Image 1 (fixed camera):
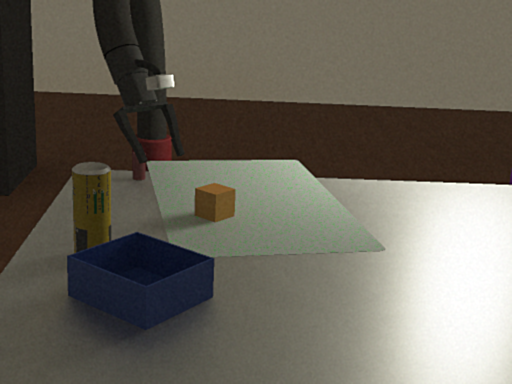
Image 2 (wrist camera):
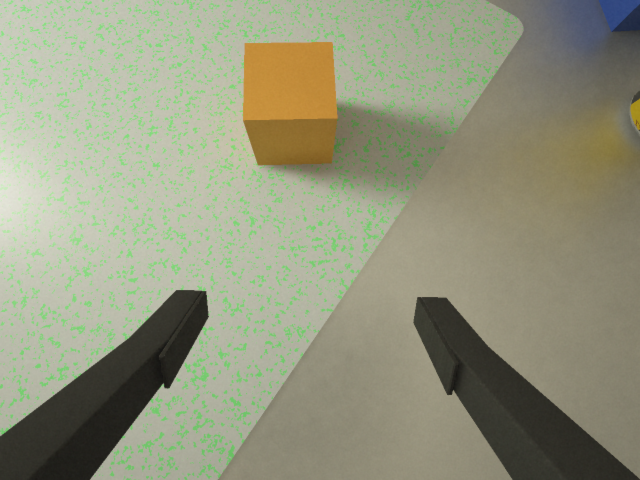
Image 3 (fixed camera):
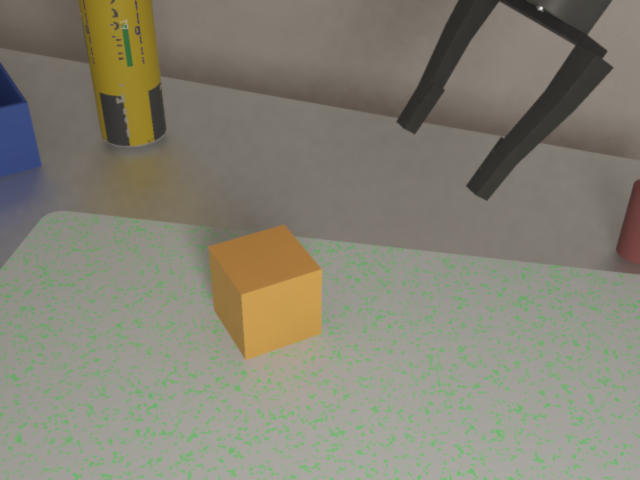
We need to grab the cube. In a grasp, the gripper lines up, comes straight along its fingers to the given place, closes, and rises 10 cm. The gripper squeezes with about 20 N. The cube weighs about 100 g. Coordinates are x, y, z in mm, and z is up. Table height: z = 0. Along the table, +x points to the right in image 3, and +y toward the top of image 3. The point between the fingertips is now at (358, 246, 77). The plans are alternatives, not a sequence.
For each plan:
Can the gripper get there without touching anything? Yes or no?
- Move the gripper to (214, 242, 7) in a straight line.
No
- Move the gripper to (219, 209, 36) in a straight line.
No
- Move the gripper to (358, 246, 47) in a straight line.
Yes
